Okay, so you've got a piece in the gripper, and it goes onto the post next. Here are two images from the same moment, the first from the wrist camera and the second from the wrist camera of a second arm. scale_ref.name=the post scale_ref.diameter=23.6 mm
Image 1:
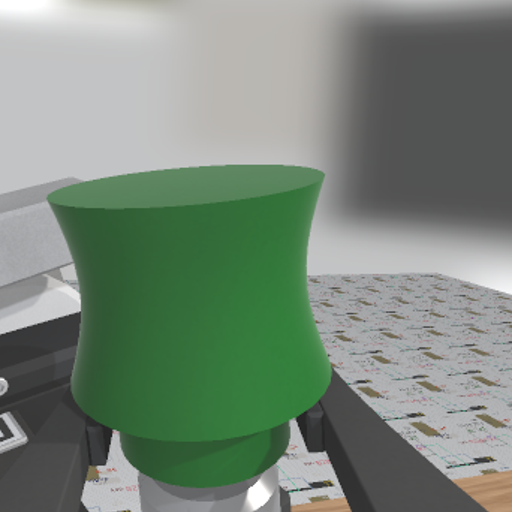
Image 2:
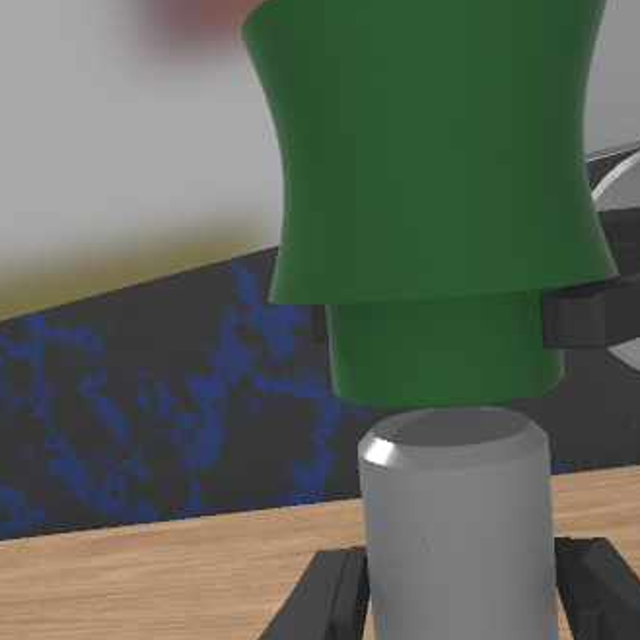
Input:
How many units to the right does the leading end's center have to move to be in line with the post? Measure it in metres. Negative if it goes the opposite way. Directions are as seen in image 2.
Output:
0.0000
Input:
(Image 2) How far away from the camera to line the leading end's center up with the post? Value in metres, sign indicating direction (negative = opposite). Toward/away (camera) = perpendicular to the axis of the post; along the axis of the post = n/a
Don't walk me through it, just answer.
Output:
0.0000
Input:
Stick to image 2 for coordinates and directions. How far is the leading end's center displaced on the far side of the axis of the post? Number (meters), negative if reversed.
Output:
0.0000
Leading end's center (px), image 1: [204, 430]
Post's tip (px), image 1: [206, 459]
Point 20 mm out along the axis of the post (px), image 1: [197, 348]
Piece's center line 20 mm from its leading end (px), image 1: [194, 317]
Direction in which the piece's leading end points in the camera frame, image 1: [0.09, 0.98, 0.18]
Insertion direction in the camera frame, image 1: [0.09, 0.98, 0.18]
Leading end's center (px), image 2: [447, 382]
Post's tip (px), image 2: [450, 424]
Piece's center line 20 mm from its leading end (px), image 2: [435, 219]
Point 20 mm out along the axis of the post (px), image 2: [438, 264]
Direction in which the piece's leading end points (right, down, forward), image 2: [0.08, 0.99, 0.12]
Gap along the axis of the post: 0.0054 m
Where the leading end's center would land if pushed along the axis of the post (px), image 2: [450, 424]
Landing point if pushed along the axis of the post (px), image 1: [206, 459]
